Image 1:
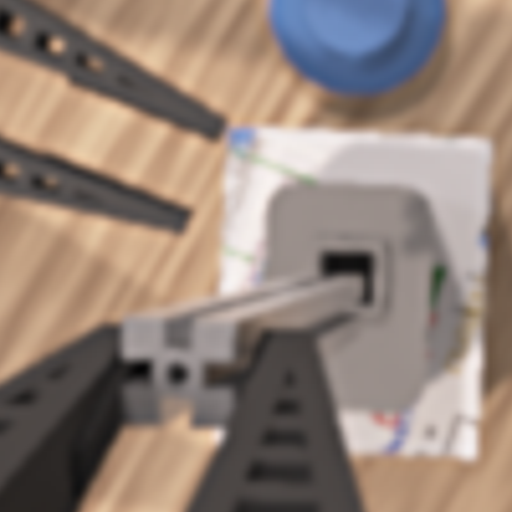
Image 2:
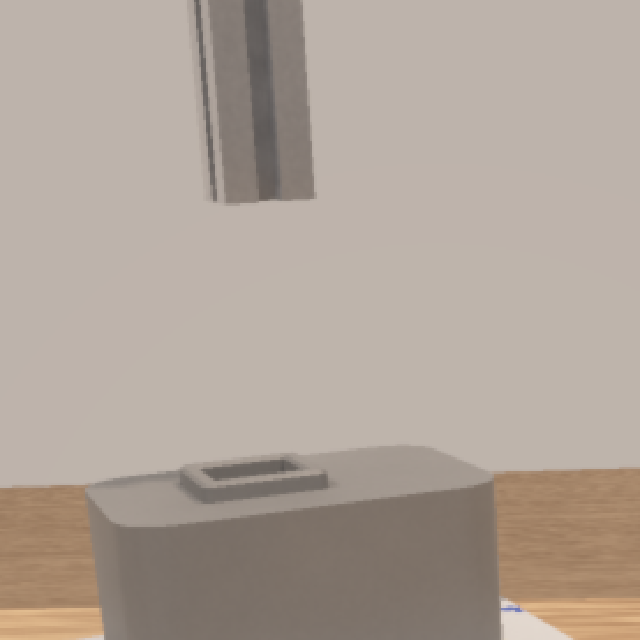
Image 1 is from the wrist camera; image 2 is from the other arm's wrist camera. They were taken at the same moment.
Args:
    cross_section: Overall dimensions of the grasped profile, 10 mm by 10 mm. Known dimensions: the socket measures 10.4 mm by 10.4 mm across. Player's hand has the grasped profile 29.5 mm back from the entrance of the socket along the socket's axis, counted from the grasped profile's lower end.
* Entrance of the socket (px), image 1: (347, 278)
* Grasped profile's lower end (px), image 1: (333, 304)
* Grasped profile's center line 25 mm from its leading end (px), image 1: (315, 312)
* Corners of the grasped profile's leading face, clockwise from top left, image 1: (305, 274), (363, 276), (361, 335), (303, 332)
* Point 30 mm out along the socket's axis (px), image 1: (336, 283)
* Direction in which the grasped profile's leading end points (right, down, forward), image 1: [0.02, -0.05, 1.00]
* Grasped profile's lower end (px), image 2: (259, 199)
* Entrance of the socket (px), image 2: (251, 467)
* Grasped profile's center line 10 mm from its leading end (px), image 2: (251, 104)
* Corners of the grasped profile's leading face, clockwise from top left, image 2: (204, 200), (290, 195), (315, 198), (225, 204)
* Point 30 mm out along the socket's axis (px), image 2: (225, 197)
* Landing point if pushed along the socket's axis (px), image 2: (283, 463)
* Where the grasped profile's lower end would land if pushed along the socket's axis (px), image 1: (344, 297)
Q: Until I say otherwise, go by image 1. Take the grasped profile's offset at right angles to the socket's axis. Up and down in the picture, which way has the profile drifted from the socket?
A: Down
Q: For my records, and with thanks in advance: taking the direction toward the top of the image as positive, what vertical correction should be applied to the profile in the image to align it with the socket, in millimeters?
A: +3.7 mm
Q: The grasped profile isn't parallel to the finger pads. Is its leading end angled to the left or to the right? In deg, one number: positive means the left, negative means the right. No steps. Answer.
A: -2
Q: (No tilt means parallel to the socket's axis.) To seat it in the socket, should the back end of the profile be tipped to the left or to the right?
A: right
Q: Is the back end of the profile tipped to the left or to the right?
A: left
